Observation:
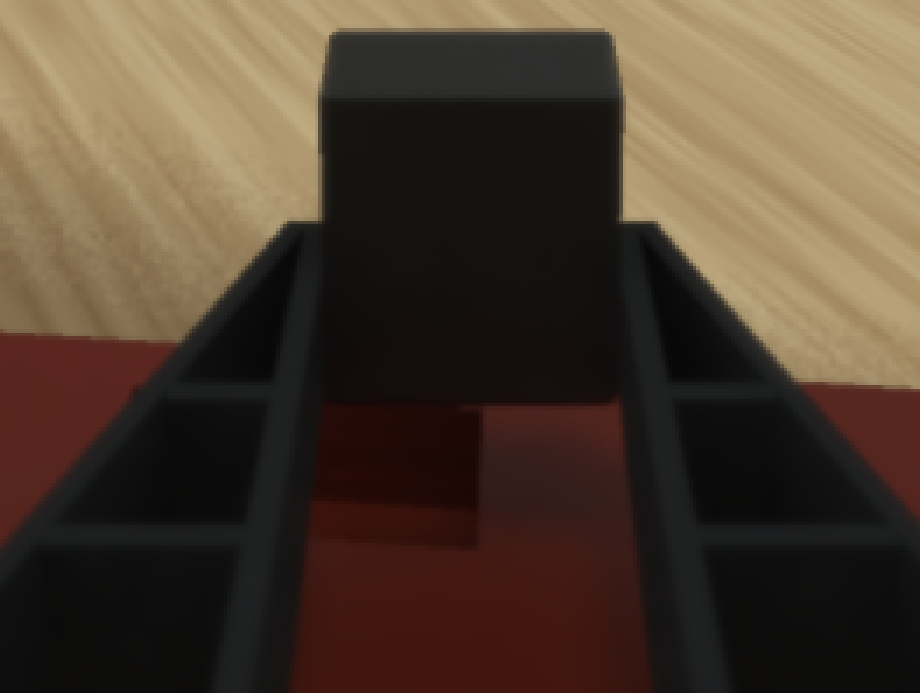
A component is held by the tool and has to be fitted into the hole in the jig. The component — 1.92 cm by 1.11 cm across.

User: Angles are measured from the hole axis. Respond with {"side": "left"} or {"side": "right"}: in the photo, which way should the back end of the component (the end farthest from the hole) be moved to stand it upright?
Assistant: {"side": "right"}

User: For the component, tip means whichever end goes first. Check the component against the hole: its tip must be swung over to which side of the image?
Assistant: Left

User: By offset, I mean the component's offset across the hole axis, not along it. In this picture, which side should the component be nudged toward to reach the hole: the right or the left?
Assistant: It should be nudged toward the left.
